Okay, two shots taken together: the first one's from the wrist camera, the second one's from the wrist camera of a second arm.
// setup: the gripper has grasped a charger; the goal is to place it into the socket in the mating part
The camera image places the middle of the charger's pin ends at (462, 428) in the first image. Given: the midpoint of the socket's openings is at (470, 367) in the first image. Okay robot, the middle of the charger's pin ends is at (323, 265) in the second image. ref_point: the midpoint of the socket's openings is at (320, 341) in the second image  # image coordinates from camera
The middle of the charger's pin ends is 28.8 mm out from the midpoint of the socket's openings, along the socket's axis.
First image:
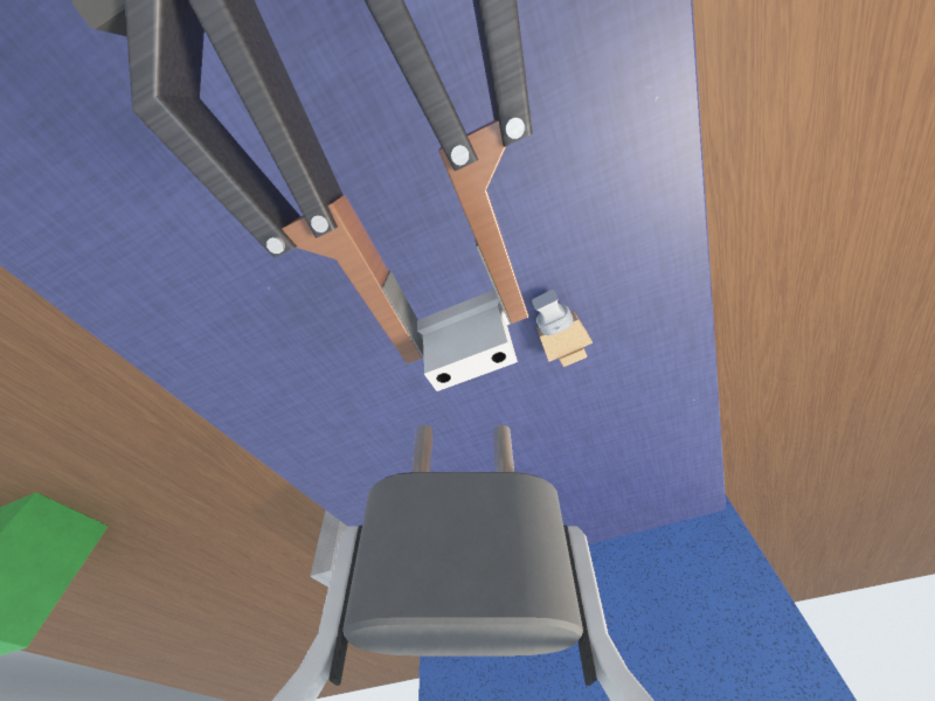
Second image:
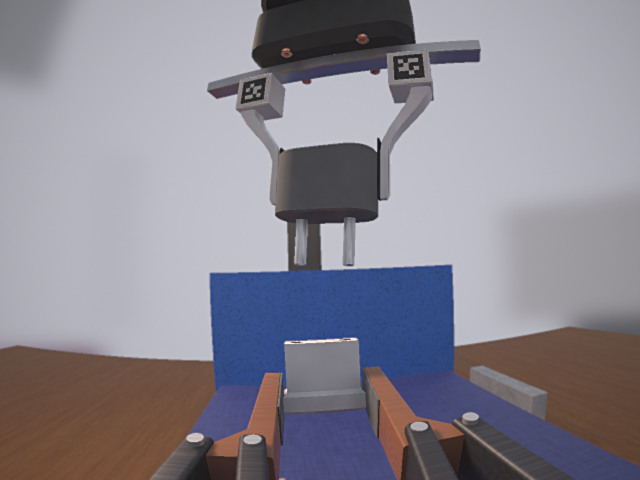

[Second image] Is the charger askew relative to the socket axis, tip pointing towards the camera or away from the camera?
Away

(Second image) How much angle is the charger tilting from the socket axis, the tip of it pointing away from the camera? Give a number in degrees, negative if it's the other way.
2

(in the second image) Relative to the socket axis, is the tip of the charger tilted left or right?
Left

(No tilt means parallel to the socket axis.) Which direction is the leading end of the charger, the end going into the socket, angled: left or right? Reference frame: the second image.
left

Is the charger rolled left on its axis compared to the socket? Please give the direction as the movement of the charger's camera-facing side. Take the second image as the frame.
Yes

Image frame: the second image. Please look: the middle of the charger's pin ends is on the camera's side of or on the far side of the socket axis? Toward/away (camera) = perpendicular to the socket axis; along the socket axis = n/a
Camera's side

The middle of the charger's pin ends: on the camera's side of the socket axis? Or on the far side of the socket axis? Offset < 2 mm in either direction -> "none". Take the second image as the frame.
Camera's side

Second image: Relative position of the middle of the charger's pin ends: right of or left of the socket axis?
Right

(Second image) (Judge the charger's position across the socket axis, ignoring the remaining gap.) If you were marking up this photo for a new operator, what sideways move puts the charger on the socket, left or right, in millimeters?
Left, 2.4 mm
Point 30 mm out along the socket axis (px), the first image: (483, 448)
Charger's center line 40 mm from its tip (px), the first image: (462, 617)
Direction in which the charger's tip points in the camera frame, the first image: [0.00, -0.67, 0.74]
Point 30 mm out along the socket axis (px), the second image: (317, 265)
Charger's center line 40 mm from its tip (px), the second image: (327, 163)
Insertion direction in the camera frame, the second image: [0.05, 0.98, -0.18]
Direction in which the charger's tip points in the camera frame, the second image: [-0.04, 0.99, -0.15]
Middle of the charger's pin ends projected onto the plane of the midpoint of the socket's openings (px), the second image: (327, 343)
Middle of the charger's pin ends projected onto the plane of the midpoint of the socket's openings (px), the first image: (453, 351)
